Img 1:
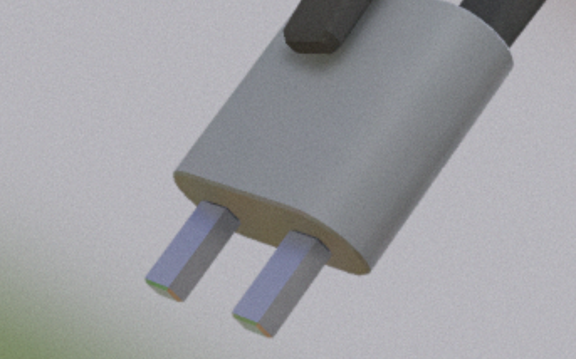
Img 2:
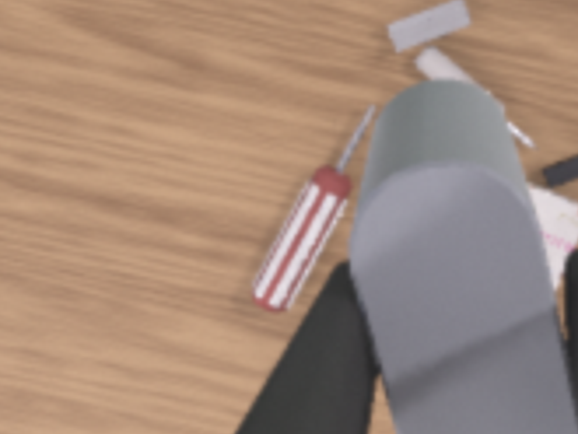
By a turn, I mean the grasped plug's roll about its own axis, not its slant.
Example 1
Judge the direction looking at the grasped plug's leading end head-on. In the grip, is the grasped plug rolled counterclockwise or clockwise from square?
Clockwise

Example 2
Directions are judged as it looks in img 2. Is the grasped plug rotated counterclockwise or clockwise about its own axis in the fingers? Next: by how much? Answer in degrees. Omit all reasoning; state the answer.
Counterclockwise, 9.9°
